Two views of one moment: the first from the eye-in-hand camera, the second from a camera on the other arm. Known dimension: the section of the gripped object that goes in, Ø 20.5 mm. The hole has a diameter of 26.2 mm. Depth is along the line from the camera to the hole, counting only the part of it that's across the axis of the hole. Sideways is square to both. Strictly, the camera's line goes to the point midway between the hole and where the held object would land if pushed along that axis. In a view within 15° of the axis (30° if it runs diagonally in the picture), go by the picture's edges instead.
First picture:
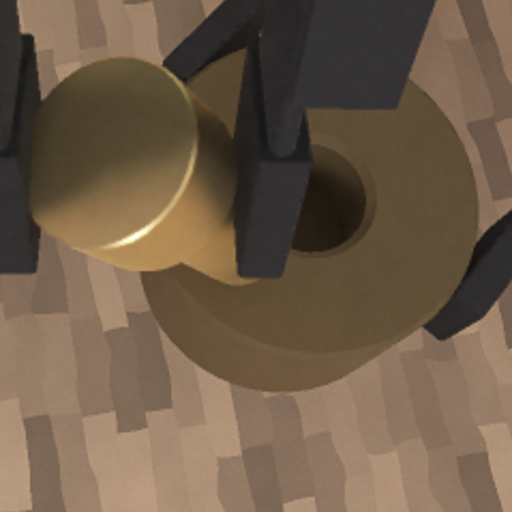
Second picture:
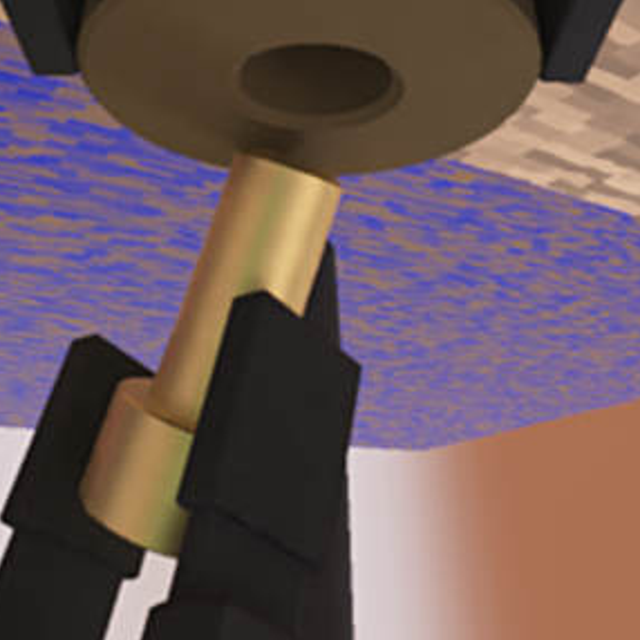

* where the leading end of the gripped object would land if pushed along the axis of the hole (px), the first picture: x=241, y=244
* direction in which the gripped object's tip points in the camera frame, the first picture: [0.45, 0.28, 0.85]
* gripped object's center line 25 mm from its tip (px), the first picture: x=197, y=210
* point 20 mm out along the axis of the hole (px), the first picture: x=328, y=159
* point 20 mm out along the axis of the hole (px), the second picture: x=313, y=204
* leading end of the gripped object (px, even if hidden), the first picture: x=243, y=239
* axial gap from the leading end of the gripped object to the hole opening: 0.004 m
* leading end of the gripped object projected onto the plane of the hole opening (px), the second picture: x=293, y=141
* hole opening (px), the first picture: x=309, y=193

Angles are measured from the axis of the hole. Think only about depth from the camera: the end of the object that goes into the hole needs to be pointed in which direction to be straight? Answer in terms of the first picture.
Toward the camera

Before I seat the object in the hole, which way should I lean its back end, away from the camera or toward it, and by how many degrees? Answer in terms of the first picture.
Away from the camera, by 15 degrees.

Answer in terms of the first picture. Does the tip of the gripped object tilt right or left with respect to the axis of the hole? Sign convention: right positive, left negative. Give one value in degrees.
23

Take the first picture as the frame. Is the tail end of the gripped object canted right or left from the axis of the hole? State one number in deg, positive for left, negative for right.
23
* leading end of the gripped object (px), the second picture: x=292, y=160
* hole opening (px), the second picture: x=314, y=90

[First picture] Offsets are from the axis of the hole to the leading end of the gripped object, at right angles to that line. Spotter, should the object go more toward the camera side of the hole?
No

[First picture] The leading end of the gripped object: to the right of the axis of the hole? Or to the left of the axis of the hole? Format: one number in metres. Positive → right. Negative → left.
-0.009

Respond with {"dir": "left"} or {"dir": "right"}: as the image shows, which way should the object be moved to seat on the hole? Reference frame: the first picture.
{"dir": "right"}

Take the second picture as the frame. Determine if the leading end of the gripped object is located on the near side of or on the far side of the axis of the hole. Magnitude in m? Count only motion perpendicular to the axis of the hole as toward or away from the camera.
0.019 m to the far side

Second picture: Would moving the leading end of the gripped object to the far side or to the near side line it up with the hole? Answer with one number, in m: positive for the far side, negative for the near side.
-0.019

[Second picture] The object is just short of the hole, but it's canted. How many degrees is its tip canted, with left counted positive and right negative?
-18°

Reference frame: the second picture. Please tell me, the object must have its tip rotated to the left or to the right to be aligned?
To the left.
